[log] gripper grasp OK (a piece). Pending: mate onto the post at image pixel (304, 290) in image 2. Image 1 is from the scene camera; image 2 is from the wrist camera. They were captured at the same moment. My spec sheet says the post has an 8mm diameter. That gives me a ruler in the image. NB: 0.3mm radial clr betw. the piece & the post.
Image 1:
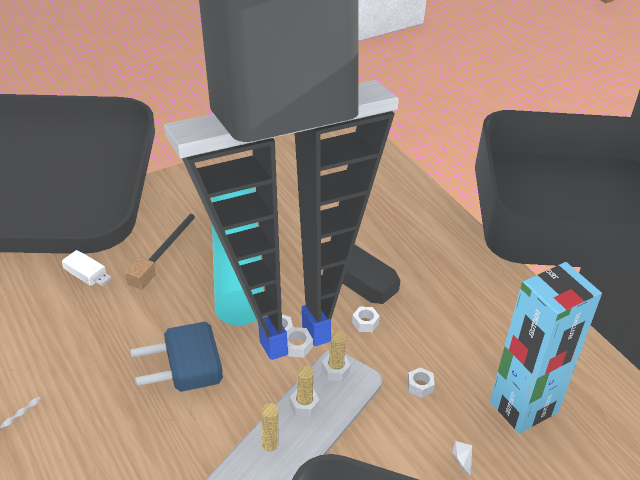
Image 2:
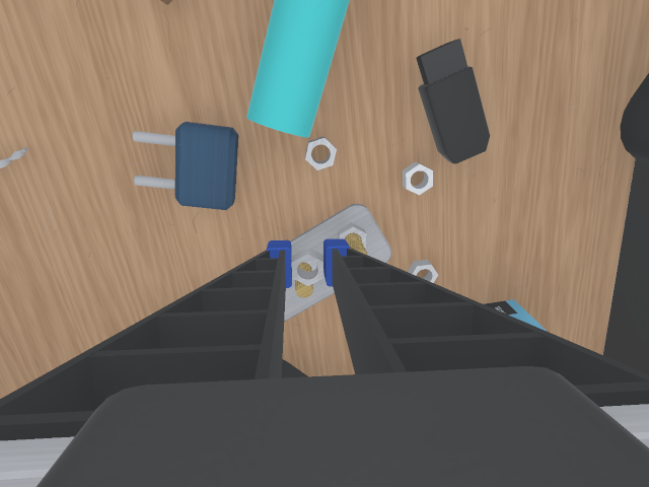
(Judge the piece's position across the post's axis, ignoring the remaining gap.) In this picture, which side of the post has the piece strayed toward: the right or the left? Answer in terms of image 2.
It has strayed toward the right.
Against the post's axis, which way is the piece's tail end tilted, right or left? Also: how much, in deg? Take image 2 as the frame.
5° left
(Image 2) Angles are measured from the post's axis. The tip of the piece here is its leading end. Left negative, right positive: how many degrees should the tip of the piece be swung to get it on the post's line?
-5°
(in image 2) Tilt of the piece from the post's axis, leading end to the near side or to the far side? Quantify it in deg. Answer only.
3° to the near side
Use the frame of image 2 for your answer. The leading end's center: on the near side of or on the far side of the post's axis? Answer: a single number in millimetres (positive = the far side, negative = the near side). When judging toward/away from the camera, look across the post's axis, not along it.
-14.0
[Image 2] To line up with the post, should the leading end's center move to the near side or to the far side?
Far side
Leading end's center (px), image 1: (297, 346)
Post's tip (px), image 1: (305, 371)
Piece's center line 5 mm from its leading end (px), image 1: (297, 340)
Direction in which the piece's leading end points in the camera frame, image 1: [0.01, 0.68, 0.73]
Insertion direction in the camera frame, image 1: [-0.04, 0.74, 0.67]
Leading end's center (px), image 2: (308, 262)
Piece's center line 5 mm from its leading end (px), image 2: (307, 268)
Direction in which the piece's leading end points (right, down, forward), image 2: [0.01, -0.42, 0.91]
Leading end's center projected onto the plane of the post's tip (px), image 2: (308, 260)
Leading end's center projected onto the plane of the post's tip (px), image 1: (297, 349)
